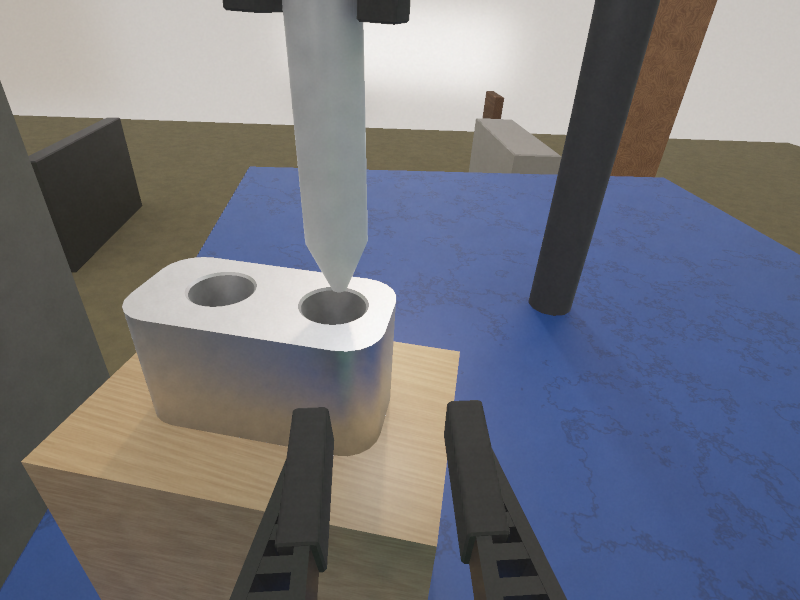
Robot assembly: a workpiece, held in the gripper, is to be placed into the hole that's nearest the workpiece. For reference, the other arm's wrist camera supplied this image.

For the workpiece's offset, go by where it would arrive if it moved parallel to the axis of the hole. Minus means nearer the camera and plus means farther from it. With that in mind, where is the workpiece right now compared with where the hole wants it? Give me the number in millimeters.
+3 mm

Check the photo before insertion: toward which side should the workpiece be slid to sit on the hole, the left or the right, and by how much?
The left, 2 mm

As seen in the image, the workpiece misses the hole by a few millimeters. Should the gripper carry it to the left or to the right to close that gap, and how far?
To the left, 2 mm

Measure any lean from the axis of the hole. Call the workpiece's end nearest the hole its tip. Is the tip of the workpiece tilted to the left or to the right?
The tip is tilted to the right.

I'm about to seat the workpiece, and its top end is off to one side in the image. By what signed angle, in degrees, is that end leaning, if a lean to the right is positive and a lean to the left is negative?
-2°
